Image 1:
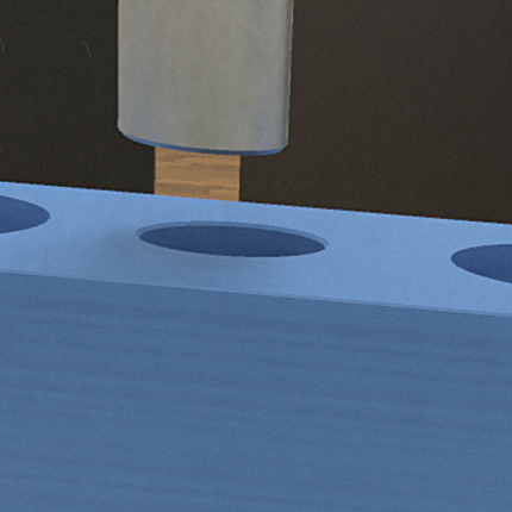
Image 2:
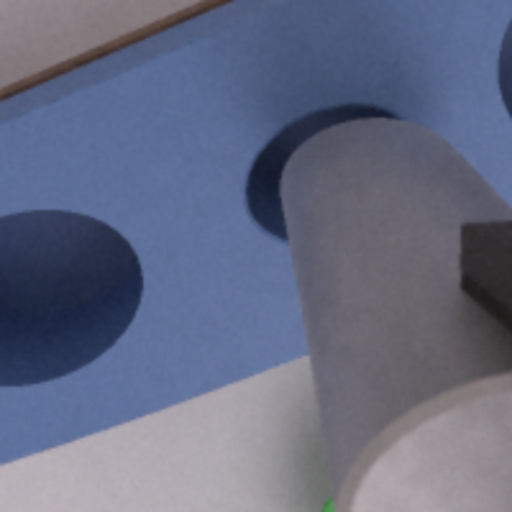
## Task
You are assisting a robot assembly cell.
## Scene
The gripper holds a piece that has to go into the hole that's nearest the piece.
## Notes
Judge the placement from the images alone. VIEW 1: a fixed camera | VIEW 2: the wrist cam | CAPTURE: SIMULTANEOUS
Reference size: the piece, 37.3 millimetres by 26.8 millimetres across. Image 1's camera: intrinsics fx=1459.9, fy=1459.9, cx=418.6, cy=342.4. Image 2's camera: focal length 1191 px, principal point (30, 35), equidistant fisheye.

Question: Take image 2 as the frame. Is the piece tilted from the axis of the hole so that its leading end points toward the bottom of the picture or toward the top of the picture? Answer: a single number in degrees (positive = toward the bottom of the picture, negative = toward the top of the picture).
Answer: 0.3
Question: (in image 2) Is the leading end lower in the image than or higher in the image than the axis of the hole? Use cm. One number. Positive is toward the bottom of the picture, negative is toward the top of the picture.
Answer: -0.29
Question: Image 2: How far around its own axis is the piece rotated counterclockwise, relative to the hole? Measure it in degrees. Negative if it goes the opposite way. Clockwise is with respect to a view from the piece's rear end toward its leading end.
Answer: -22.7
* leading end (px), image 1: (202, 140)
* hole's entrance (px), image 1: (232, 238)
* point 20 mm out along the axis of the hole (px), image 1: (235, 142)
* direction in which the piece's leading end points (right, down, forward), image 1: [-0.07, 0.95, 0.31]
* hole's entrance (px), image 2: (333, 176)
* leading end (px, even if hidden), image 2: (374, 184)
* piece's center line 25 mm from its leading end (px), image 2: (391, 216)
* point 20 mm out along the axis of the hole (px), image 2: (343, 199)
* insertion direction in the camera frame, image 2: [0.15, -0.11, 0.98]
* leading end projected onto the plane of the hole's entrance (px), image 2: (362, 163)
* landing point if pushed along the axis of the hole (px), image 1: (200, 235)
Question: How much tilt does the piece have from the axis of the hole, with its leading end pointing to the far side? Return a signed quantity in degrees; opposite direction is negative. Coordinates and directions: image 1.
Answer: 0.5
